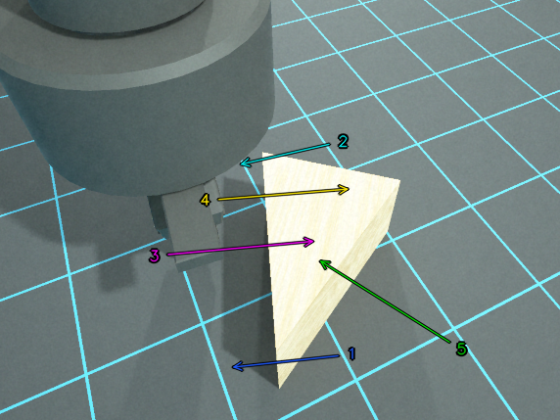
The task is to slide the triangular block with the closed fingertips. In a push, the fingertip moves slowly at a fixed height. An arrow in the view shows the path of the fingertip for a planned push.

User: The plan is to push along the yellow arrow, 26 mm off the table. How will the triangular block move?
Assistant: It slides, and turns clockwise by about 55° (seen from above).

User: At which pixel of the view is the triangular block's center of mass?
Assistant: (313, 242)

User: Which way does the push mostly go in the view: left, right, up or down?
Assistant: right
